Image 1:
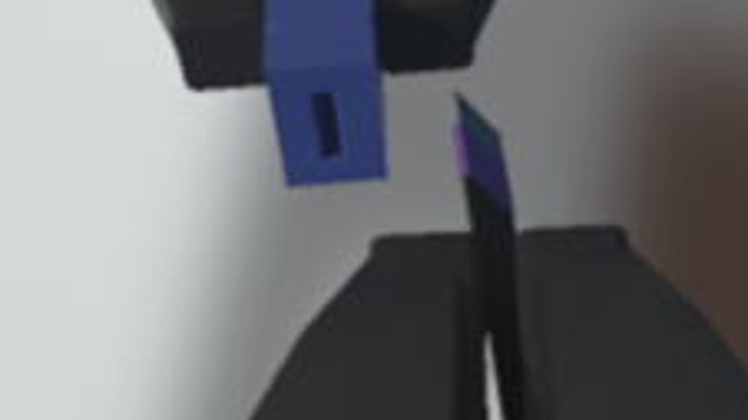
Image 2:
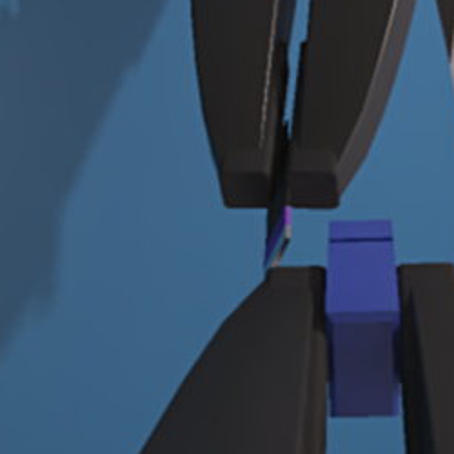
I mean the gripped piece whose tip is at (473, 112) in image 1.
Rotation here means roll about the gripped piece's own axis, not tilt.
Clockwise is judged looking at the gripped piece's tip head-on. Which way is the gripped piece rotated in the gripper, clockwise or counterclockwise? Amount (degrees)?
26.0° clockwise
